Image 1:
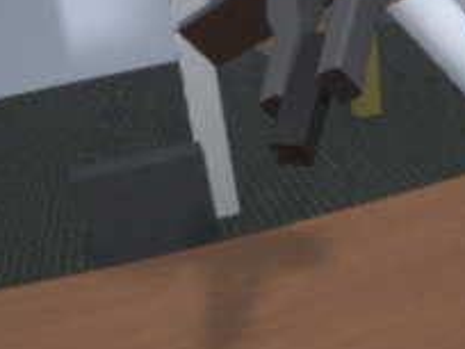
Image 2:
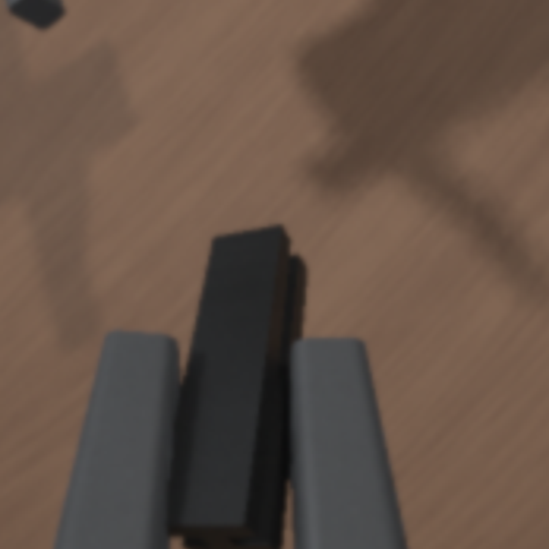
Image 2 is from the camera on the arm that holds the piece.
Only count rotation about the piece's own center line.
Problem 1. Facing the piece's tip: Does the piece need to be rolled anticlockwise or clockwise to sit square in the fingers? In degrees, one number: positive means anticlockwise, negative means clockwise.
25
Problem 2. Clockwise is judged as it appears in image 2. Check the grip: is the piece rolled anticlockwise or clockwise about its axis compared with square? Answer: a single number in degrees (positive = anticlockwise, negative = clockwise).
25
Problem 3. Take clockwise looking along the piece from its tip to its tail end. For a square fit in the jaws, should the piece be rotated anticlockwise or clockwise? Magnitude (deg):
anticlockwise, 25 deg
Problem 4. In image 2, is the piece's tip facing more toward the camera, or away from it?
away
